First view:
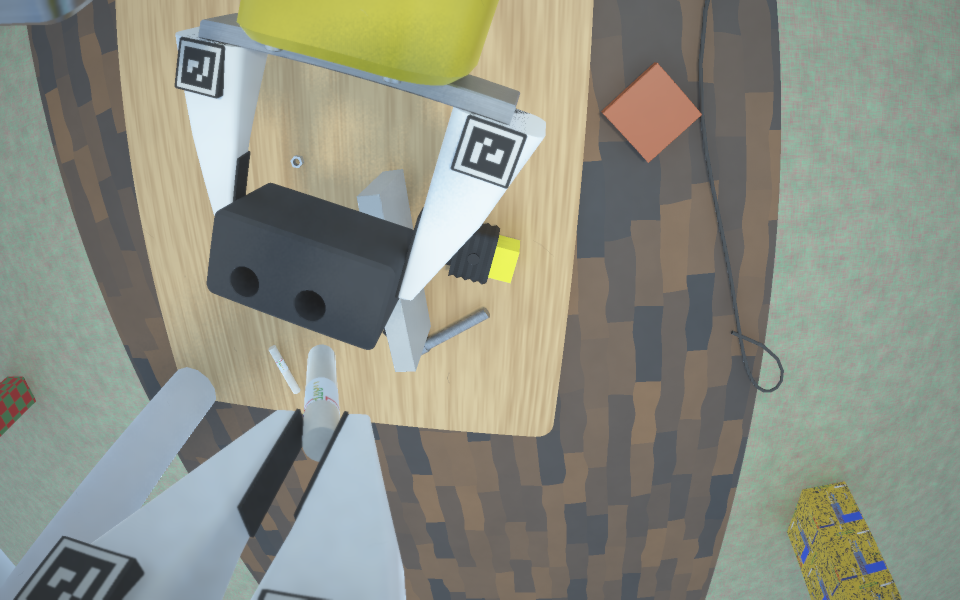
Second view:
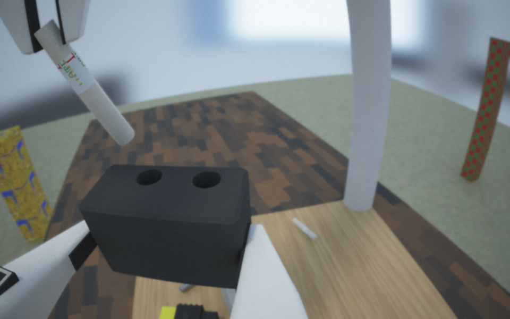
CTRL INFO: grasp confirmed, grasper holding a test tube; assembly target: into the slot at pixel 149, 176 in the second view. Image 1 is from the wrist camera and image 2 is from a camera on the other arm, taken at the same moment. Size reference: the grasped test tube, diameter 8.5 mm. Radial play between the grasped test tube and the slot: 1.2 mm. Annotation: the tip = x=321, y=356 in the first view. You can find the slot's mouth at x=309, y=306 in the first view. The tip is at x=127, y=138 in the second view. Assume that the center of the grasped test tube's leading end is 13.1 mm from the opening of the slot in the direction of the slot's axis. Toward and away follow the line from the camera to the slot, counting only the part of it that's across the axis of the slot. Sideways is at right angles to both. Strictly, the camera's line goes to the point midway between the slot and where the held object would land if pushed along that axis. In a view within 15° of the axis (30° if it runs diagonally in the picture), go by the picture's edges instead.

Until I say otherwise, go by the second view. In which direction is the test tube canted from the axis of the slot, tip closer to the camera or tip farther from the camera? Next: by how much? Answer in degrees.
5 degrees farther
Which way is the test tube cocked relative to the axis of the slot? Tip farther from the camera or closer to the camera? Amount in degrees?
5 degrees farther
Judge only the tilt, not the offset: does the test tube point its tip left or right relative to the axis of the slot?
Right
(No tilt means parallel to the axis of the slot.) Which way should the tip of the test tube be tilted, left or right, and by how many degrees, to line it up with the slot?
Left, 22 degrees
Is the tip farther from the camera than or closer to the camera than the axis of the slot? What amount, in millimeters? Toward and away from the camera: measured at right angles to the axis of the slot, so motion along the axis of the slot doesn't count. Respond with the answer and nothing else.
12.2 mm farther
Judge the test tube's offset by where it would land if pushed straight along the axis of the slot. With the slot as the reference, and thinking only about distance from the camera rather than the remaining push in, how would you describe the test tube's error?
Further from the camera than the target
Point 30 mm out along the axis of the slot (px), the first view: x=272, y=352
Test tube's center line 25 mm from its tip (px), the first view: x=321, y=388
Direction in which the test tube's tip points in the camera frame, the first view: [-0.26, -0.23, 0.94]
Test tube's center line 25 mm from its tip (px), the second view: x=90, y=92
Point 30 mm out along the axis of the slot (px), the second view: x=131, y=106
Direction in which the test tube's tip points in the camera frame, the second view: [0.34, 0.65, 0.69]
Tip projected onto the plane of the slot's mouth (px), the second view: x=134, y=165
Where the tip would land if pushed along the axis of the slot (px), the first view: x=334, y=336
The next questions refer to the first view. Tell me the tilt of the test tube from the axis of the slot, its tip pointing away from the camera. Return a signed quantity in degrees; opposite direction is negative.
+21
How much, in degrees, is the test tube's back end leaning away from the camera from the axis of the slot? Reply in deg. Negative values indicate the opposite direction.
-21
